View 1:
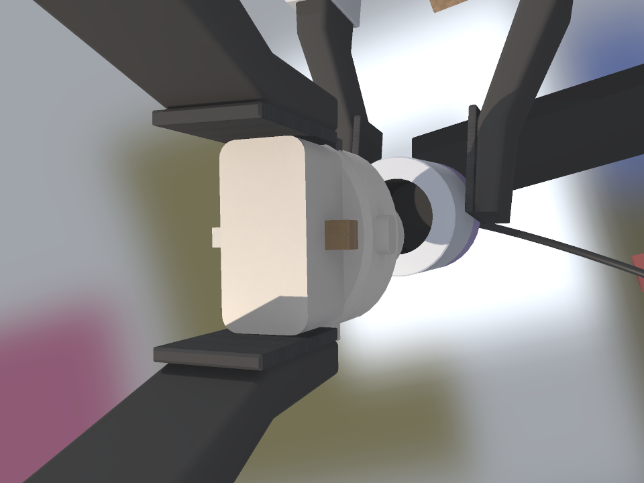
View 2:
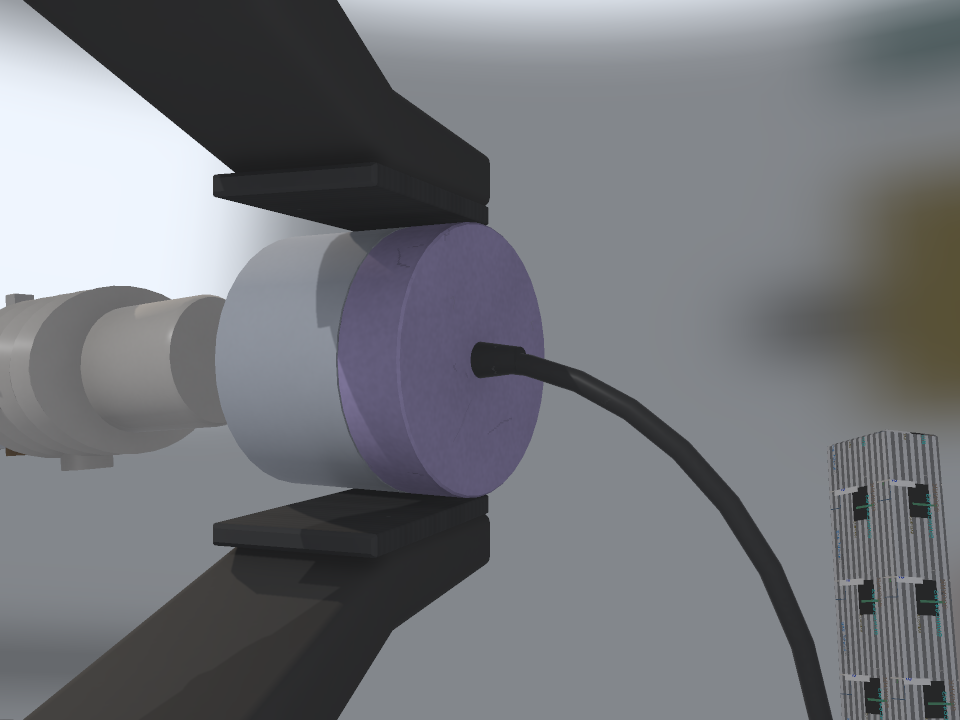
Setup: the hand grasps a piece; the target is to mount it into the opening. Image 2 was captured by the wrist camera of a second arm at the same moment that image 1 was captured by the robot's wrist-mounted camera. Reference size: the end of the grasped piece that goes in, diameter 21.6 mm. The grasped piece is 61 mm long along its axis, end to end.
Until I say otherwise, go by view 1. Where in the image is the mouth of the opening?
[396, 216]
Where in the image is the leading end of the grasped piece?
[365, 235]
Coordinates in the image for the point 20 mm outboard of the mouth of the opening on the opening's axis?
[370, 217]
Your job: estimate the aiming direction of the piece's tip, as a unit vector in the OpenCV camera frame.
[0.37, -0.01, 0.93]
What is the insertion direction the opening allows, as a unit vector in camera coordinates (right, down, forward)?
[0.45, -0.04, 0.89]
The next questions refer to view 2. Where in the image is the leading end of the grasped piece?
[218, 359]
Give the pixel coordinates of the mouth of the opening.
[305, 359]
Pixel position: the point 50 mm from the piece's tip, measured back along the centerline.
[22, 382]
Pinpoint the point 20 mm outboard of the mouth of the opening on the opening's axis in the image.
[208, 359]
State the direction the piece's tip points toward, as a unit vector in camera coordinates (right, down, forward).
[0.86, -0.08, -0.50]
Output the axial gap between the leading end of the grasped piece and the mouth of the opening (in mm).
23.1 mm
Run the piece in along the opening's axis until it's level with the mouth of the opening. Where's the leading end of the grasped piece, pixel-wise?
[327, 359]
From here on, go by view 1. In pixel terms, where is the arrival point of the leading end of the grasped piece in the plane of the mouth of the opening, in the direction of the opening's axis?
[396, 233]
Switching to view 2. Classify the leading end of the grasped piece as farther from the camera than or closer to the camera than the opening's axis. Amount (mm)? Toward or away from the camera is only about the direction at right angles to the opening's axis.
farther, 4.9 mm
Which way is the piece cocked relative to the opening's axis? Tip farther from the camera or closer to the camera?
farther
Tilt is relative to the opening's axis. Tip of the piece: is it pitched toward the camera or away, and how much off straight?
Away, 2°
